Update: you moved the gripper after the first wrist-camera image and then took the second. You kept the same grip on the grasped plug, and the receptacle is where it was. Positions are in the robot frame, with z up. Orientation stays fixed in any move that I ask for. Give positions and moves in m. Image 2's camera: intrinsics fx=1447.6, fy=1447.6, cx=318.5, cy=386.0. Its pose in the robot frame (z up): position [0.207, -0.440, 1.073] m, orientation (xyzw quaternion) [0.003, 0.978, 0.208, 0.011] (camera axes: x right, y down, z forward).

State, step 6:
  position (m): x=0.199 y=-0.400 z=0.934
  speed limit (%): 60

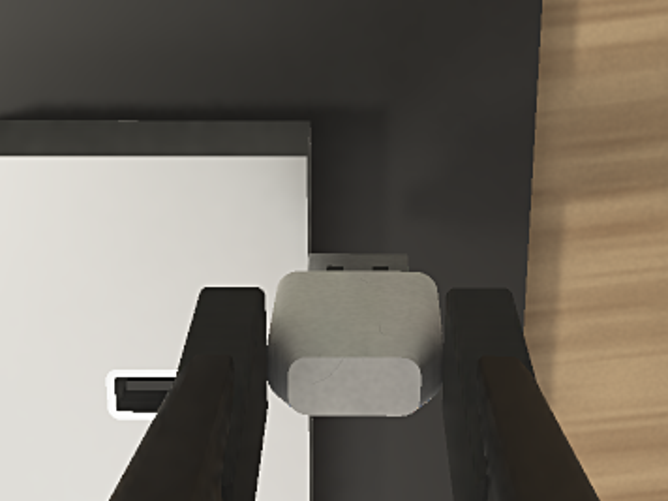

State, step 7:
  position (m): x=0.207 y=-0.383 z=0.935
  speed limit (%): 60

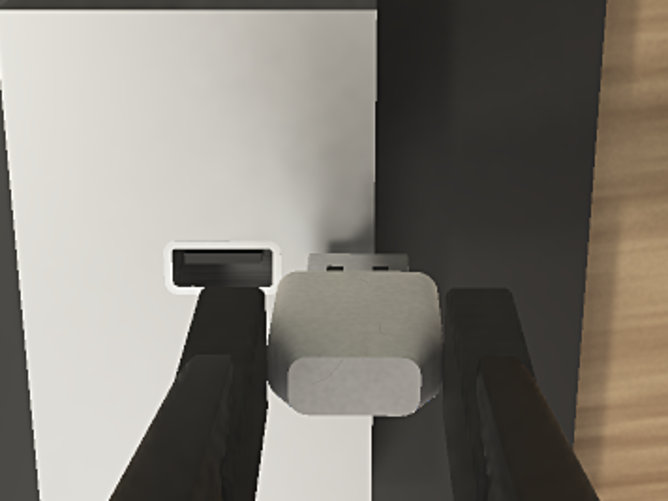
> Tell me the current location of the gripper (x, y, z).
x=0.207 y=-0.383 z=0.935
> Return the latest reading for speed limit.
60%
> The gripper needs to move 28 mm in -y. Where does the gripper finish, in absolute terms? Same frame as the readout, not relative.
x=0.207 y=-0.411 z=0.935
